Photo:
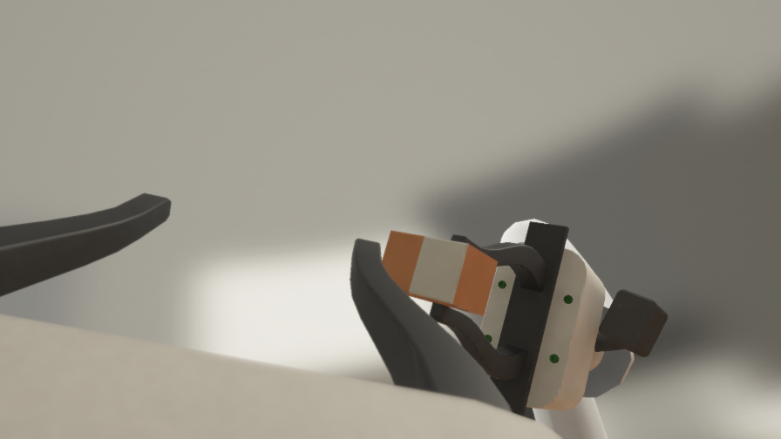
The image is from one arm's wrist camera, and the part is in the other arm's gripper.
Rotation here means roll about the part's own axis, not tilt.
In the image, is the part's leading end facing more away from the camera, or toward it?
Toward
